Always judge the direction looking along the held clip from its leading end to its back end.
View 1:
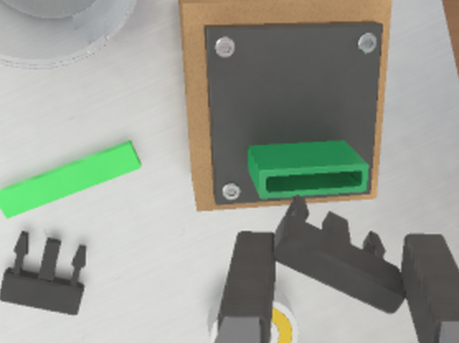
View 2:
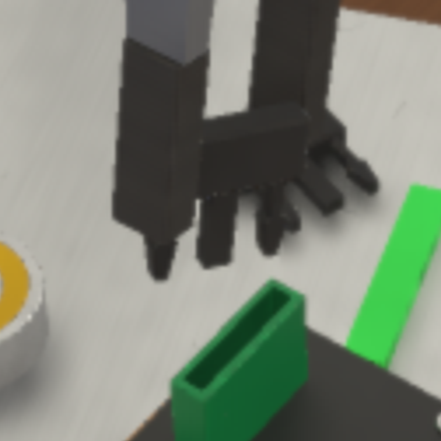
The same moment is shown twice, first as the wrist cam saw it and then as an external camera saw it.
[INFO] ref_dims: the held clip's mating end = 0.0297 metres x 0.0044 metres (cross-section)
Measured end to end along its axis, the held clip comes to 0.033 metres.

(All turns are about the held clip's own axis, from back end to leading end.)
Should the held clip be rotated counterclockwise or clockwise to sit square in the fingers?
clockwise

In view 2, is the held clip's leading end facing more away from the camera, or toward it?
away

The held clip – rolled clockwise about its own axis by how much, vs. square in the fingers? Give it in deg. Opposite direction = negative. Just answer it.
-27
